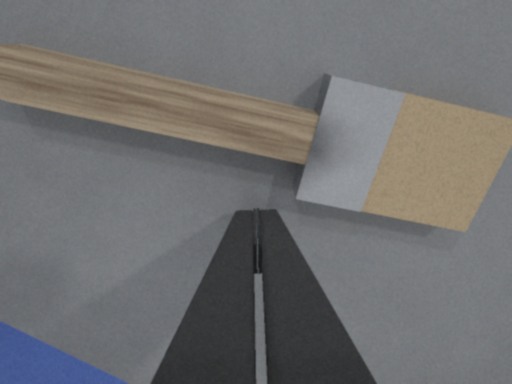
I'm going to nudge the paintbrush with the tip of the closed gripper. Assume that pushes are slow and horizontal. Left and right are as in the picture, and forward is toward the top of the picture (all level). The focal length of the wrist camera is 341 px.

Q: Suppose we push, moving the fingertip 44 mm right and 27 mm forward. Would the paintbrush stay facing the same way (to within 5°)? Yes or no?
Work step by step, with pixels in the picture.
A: The push goes from [256, 221] to [369, 158].
In the picture, it goes mostly right.
The center of mass is at [305, 136].
The push's line passes below the center of mass.
Pushing right, below the center of mass, turns it counterclockwise.
Answer: No
